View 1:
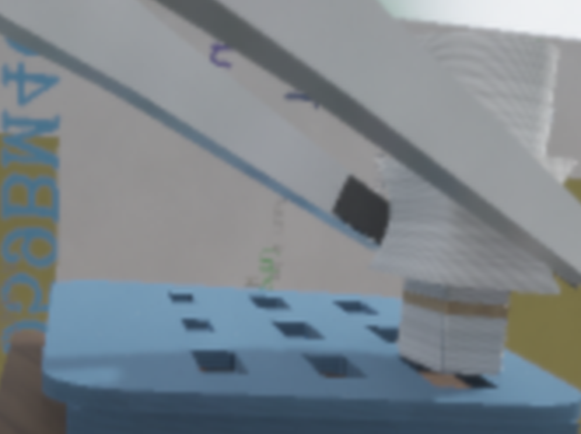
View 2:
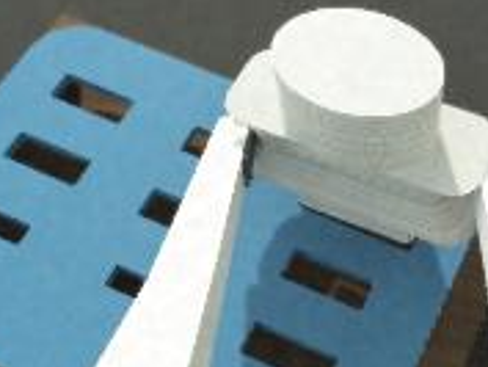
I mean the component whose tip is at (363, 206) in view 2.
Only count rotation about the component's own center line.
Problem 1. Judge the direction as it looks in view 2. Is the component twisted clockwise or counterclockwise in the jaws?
clockwise
